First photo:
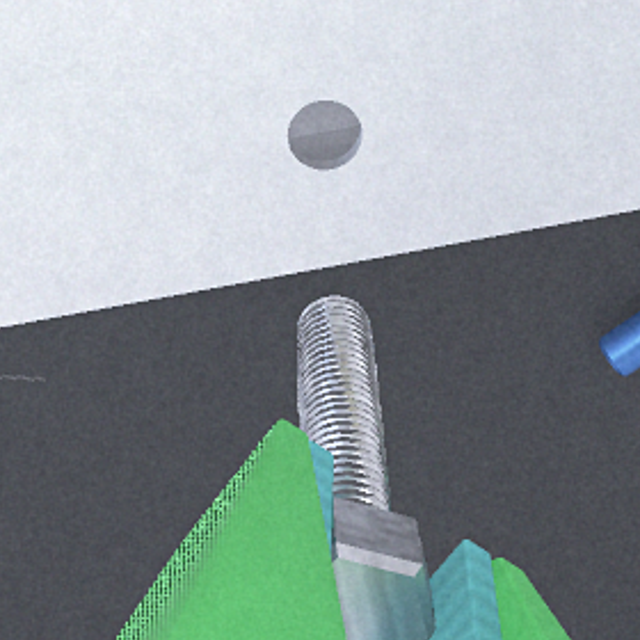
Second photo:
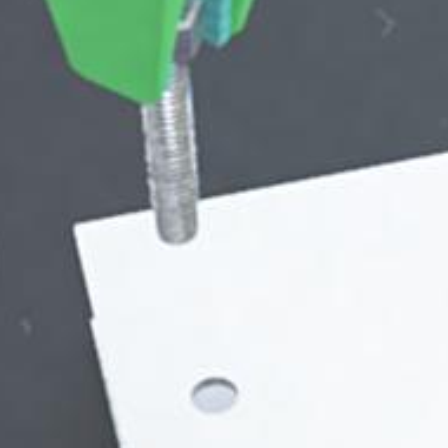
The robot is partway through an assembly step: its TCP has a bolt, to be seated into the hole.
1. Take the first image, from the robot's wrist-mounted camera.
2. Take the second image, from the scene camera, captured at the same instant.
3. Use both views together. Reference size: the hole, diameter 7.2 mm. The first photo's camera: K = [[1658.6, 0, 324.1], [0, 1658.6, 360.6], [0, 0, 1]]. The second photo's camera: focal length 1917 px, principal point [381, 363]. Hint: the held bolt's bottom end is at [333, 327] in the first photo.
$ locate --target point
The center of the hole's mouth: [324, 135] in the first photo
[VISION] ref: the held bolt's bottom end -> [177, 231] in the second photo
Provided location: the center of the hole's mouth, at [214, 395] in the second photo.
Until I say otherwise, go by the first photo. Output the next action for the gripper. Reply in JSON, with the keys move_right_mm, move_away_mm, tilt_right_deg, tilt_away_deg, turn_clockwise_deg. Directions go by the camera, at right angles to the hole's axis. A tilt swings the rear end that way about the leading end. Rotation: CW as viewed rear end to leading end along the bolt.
{"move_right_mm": 1.6, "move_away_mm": -2.3, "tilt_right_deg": 2, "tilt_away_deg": 1, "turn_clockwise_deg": 0}
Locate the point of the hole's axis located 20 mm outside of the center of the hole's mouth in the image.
[338, 226]
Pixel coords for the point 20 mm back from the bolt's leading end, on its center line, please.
[343, 463]
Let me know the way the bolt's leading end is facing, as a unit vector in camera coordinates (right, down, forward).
[-0.03, -0.49, 0.87]
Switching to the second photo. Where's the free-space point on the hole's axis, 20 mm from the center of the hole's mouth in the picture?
[204, 304]
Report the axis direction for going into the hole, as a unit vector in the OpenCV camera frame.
[0.00, 0.63, 0.77]
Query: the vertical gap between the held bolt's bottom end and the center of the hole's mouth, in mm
33.3
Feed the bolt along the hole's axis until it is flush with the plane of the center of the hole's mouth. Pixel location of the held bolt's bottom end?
[197, 389]
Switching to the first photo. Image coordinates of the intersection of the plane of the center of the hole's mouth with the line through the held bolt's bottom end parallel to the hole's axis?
[311, 159]
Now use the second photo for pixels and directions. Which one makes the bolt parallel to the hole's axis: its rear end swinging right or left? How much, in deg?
1.3° left
